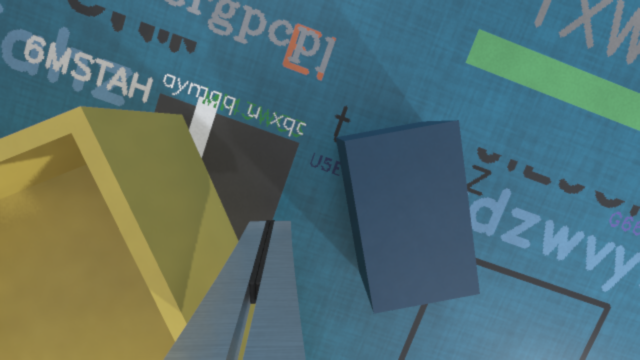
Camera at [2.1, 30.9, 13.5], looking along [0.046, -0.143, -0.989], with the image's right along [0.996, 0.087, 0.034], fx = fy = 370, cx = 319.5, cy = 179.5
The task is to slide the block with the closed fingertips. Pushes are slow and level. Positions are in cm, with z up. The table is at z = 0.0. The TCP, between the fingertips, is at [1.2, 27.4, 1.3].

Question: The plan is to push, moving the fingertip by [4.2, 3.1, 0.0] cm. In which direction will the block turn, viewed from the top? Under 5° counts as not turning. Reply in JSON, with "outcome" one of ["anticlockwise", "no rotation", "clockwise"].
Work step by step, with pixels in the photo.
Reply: The push goes from [270, 227] to [402, 145].
In the photo, it goes mostly right.
The center of mass is at [400, 207].
The push's line passes above the center of mass.
Pushing right, above the center of mass, turns it clockwise.
Answer: {"outcome": "clockwise"}

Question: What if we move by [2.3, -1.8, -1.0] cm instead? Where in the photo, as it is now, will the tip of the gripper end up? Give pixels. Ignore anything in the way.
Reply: [332, 270]

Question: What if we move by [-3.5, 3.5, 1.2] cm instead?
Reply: [154, 113]
